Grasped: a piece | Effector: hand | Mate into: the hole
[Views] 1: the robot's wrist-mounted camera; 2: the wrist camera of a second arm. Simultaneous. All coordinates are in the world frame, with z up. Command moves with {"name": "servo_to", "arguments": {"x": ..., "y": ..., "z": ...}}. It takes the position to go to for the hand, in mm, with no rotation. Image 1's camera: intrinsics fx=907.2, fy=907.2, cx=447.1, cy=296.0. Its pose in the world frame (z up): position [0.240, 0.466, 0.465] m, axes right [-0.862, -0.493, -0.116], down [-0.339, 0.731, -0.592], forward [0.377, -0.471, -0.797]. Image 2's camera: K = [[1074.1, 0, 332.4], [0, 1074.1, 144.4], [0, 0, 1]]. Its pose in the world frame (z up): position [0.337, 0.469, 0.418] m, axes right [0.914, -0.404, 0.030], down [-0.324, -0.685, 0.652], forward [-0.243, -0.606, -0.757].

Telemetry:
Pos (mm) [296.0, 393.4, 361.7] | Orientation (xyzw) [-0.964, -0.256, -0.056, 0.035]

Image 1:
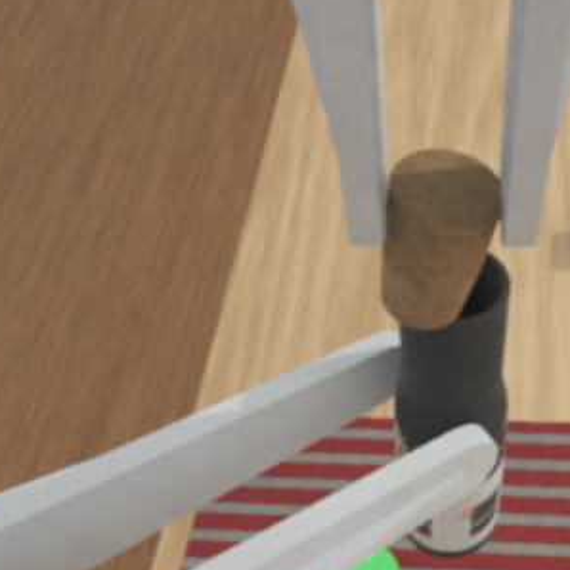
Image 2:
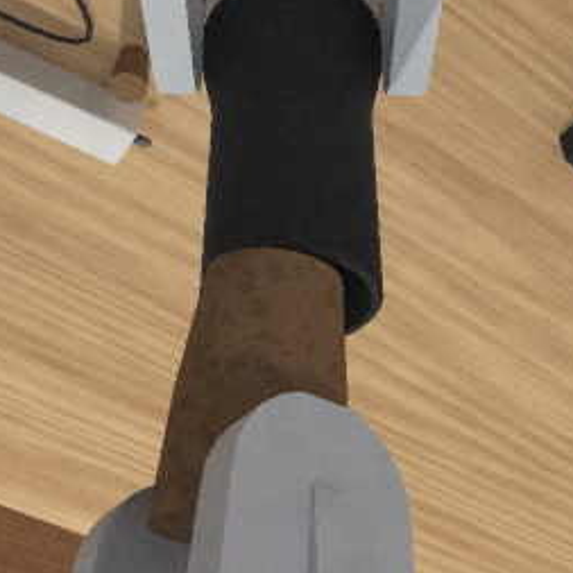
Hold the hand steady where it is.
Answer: {"name": "servo_to", "arguments": {"x": 296.0, "y": 393.4, "z": 361.7}}
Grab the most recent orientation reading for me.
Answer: [-0.964, -0.256, -0.056, 0.035]
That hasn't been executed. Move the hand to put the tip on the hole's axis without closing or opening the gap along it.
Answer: {"name": "servo_to", "arguments": {"x": 294.2, "y": 385.6, "z": 360.5}}
